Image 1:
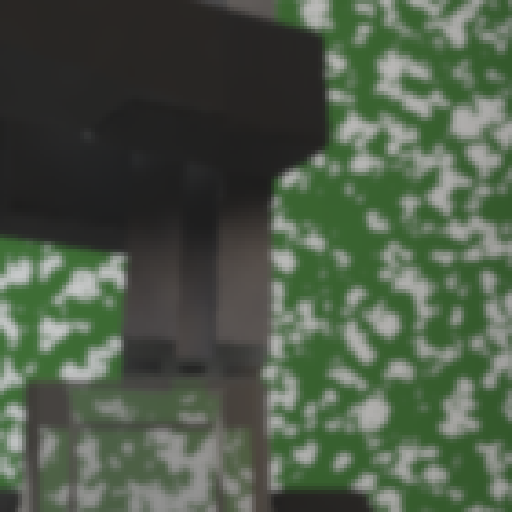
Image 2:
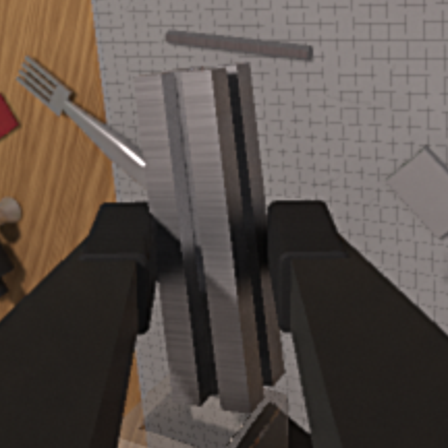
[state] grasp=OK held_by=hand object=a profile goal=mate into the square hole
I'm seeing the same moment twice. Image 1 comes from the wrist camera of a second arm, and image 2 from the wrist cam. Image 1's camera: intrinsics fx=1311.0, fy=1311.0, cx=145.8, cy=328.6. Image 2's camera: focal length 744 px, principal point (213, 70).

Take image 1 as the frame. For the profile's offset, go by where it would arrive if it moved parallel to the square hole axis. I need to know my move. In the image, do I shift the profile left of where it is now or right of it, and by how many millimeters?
Left of it, 4.9 mm

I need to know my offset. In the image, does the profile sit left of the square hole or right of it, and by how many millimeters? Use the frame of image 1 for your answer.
Right of it, 4.9 mm

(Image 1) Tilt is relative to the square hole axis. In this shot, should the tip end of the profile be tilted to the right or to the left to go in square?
It should be tilted to the right.

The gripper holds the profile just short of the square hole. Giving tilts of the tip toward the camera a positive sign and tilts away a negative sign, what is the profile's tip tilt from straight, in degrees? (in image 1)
+7.0°

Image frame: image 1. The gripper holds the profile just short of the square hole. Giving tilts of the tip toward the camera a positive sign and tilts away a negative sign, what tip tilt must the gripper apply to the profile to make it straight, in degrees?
-7.0°

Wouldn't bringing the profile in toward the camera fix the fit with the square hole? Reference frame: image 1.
No

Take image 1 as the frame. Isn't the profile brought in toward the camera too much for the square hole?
Yes
